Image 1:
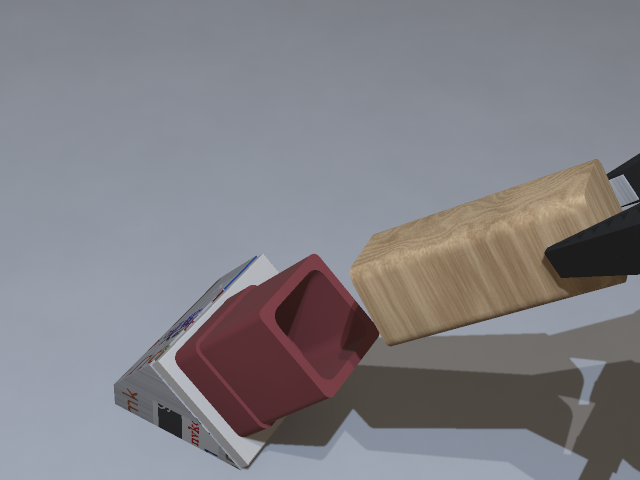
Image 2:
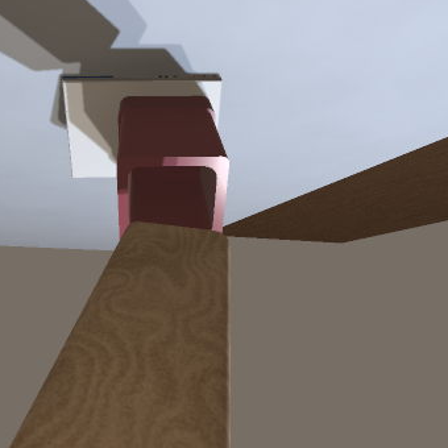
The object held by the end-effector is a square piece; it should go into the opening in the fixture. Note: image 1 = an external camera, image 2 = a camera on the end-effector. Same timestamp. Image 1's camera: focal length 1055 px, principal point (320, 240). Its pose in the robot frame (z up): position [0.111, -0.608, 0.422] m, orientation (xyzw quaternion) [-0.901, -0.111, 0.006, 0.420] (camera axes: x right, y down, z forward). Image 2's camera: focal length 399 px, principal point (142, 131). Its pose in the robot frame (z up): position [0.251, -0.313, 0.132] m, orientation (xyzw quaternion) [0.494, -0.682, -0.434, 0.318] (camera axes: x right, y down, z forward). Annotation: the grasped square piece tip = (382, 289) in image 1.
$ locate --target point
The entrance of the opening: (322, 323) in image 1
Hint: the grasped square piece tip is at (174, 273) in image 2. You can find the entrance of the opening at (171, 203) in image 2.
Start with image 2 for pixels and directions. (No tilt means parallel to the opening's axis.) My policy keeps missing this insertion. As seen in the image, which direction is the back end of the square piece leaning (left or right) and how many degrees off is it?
Left, 10 degrees

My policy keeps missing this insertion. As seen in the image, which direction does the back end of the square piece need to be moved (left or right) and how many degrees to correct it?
Right, 10 degrees

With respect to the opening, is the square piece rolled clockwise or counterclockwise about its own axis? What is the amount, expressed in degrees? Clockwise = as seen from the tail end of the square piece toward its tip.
1 degree clockwise

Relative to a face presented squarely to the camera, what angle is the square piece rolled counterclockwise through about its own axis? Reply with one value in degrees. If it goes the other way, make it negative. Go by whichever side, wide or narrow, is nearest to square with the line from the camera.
9

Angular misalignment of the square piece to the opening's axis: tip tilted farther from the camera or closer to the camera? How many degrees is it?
14 degrees farther

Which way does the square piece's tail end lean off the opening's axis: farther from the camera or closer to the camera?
Closer
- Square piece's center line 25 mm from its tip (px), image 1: (433, 273)
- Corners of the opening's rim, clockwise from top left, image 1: (316, 264), (370, 330), (328, 385), (269, 316)
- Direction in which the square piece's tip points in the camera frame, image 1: [-0.82, 0.28, 0.50]
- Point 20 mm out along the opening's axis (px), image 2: (174, 231)
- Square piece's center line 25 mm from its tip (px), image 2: (163, 317)
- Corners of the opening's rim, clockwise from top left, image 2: (127, 166), (218, 165), (211, 236), (129, 237)
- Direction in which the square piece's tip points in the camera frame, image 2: [0.21, -0.23, 0.95]
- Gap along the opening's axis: 42 mm
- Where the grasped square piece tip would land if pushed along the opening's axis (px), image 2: (167, 205)
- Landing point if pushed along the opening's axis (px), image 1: (322, 319)
